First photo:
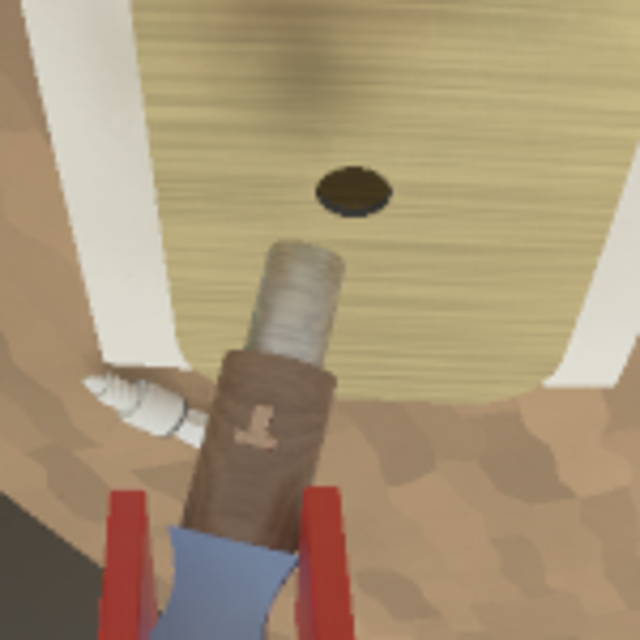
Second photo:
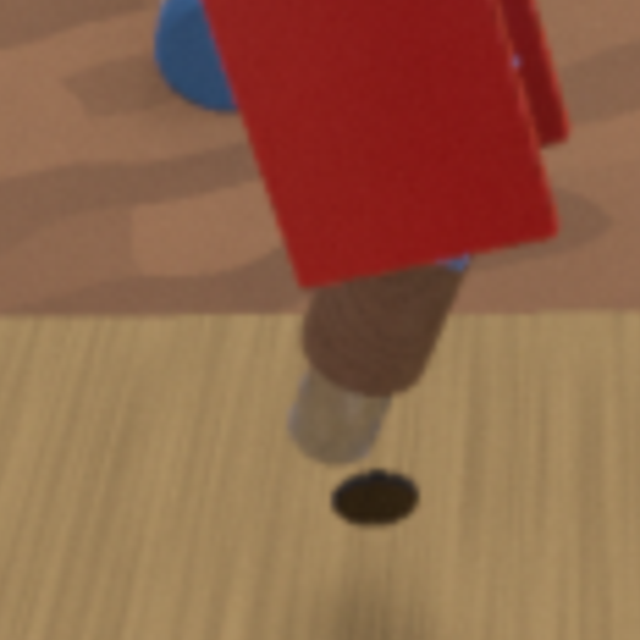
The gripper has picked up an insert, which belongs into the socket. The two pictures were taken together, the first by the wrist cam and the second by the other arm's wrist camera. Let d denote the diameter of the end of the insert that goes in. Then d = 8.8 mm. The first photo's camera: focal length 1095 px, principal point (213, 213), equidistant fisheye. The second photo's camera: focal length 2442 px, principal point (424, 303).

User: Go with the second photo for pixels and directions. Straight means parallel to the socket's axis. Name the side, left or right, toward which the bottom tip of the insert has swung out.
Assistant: left
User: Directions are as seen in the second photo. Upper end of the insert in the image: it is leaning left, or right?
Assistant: right
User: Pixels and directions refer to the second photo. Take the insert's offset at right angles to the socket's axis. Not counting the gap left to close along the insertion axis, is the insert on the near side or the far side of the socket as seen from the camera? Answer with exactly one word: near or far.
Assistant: near
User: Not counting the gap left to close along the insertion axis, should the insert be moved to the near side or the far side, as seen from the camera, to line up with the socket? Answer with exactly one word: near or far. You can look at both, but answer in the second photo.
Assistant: far
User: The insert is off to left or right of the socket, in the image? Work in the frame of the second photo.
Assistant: Left
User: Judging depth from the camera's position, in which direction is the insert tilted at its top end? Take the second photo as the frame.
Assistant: Toward the camera's position
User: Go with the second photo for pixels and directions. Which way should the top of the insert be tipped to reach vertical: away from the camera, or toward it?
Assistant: away
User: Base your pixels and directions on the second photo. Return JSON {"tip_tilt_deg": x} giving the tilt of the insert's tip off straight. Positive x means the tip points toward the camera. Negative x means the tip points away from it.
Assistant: {"tip_tilt_deg": -13}
